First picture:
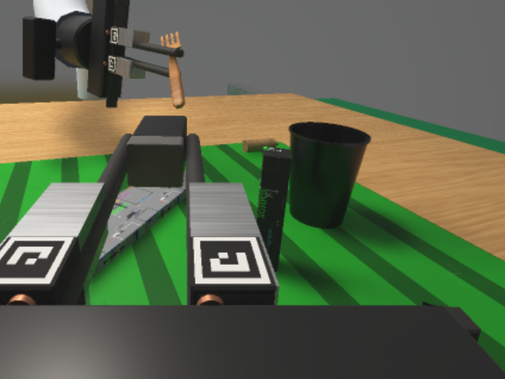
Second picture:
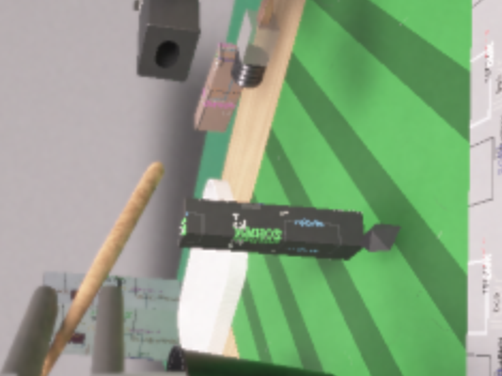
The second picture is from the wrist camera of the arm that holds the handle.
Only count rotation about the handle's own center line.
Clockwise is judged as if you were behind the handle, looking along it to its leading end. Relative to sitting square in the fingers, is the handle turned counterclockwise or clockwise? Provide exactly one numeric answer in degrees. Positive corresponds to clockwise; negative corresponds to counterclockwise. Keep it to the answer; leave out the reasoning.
+27

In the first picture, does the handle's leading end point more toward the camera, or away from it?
Toward

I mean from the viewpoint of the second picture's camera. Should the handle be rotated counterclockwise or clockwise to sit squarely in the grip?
Counterclockwise
